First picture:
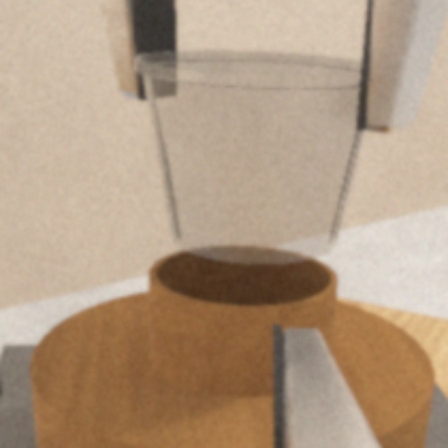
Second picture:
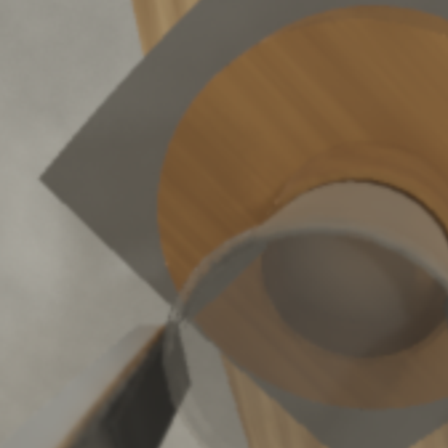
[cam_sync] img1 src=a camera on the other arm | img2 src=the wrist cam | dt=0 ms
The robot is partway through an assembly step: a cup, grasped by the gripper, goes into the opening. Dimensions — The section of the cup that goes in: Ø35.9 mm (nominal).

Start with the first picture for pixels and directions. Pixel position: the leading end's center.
(253, 237)
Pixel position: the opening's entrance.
(243, 273)
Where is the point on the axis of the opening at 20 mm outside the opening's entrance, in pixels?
(246, 181)
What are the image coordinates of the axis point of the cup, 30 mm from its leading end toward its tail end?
(259, 91)
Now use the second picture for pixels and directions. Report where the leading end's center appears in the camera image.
(355, 275)
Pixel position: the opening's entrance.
(359, 272)
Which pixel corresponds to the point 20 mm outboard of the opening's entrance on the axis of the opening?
(345, 322)
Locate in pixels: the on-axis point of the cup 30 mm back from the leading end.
(331, 361)
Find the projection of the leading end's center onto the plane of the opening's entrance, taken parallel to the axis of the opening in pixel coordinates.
(360, 258)
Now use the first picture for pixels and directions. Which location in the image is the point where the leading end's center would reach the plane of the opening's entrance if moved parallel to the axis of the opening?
(252, 270)
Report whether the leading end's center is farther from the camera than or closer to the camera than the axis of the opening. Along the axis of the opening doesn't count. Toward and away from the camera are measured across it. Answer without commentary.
Farther
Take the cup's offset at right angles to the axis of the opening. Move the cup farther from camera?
No
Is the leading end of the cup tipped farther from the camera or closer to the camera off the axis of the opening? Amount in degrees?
0°
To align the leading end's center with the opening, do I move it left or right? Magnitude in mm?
Left, 1.9 mm
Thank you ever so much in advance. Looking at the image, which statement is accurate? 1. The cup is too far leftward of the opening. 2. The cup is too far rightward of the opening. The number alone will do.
2
